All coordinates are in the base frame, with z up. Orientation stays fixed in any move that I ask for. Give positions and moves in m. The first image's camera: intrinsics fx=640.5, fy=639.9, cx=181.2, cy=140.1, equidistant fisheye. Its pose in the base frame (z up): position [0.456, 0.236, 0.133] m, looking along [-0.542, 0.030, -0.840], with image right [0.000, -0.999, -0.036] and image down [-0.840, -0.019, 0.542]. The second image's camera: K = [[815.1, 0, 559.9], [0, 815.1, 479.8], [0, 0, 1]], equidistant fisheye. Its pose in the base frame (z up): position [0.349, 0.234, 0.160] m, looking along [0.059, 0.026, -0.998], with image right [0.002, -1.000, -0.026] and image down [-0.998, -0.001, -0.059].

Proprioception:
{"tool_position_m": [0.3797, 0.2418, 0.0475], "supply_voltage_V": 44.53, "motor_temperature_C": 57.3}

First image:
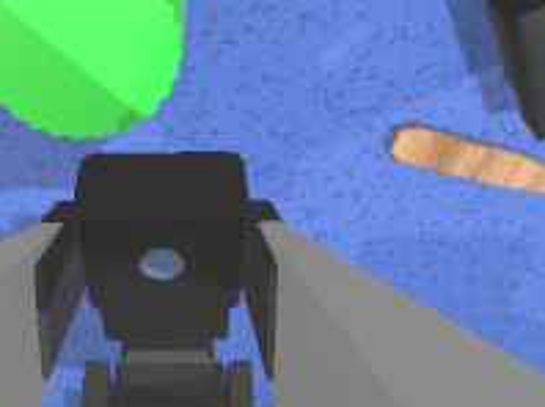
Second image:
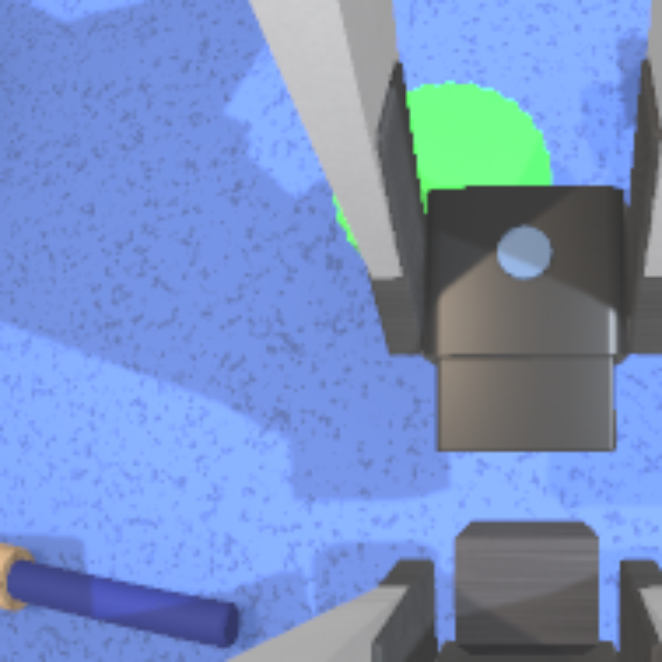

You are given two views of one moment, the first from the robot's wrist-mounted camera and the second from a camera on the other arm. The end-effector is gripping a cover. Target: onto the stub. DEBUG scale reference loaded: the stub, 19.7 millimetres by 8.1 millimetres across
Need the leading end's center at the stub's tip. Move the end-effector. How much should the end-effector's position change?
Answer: [-0.0096, 0.0000, -0.0009]
